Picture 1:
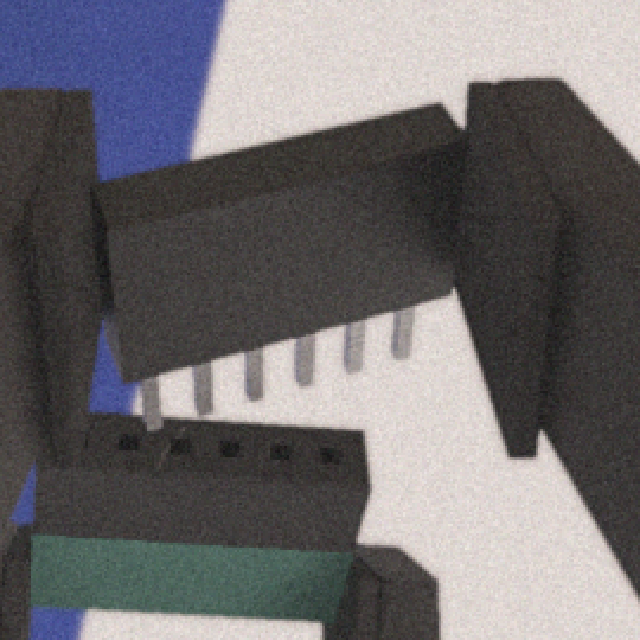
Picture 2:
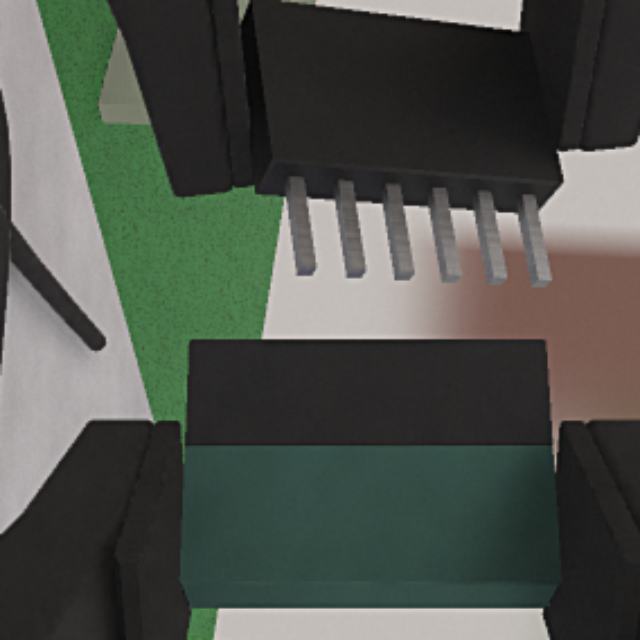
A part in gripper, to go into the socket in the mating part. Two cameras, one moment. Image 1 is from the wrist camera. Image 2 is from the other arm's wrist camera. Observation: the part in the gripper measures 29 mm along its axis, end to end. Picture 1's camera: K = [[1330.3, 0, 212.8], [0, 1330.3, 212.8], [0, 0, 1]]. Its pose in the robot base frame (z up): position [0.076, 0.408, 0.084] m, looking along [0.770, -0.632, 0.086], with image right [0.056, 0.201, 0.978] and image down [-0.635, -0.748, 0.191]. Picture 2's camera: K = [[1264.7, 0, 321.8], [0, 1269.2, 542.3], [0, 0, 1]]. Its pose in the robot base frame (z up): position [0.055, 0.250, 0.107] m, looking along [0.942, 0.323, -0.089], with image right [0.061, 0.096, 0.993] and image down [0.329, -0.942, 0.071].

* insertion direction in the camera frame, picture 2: [0.00, 0.94, -0.33]
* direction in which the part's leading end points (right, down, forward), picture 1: [0.02, 0.74, 0.68]
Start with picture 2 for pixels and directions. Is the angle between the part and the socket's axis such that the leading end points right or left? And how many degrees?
7° right
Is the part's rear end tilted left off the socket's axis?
yes
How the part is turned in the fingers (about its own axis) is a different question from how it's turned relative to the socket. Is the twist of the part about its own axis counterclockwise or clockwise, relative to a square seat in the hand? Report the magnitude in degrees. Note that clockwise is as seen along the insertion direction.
19° counterclockwise
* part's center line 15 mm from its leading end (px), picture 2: x=405, y=146
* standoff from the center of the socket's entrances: 9 mm
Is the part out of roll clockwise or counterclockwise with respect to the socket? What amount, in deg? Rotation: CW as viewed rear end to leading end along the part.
19° counterclockwise
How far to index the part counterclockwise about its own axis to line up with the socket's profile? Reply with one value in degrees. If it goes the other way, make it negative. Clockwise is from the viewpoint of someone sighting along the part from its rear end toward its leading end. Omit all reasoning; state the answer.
-19
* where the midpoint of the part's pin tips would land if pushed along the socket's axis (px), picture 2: x=430, y=357
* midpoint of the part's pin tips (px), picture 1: x=279, y=388
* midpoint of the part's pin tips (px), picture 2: x=428, y=277
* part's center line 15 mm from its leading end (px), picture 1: x=280, y=278
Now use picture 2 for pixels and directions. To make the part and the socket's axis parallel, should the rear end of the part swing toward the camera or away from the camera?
away
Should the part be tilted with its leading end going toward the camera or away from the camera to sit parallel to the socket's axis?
toward
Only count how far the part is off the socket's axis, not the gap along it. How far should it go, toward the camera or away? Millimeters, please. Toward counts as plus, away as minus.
+1 mm
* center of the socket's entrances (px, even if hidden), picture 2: x=366, y=356
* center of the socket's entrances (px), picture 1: x=205, y=445
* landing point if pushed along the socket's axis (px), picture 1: x=267, y=447
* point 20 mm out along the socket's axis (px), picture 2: x=363, y=178
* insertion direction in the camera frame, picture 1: [-0.11, 0.76, 0.64]
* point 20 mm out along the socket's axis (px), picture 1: x=228, y=301
